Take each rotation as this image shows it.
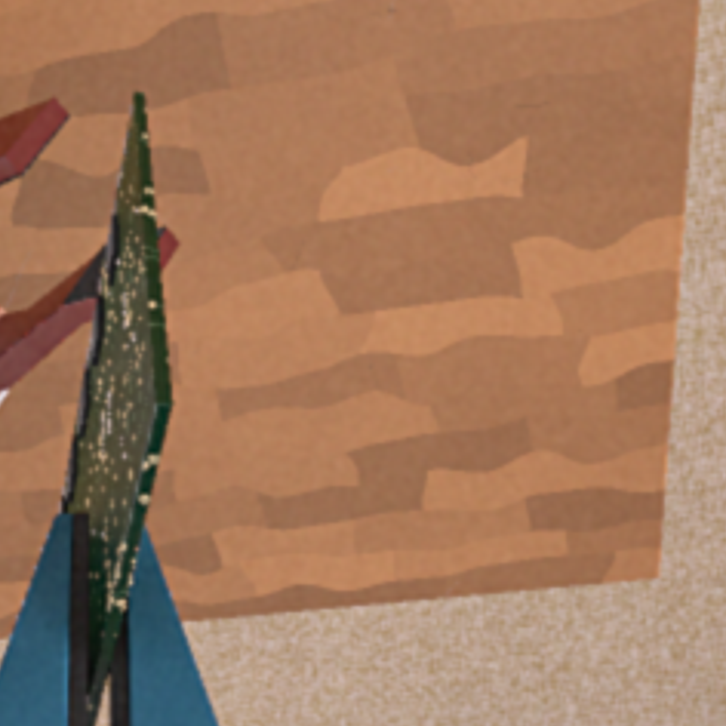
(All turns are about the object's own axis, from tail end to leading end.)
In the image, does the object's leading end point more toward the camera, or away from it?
Away
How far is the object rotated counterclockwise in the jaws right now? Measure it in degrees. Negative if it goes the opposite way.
-8
